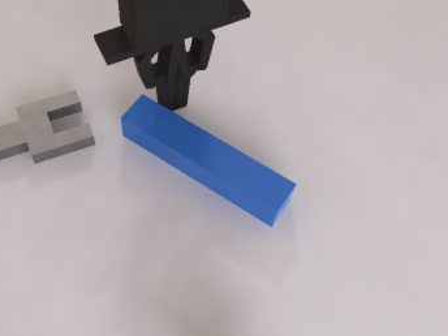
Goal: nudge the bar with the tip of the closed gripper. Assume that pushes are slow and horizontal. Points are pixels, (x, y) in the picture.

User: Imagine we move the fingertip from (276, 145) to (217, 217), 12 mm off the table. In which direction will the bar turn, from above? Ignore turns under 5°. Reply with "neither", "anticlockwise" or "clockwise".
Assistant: clockwise
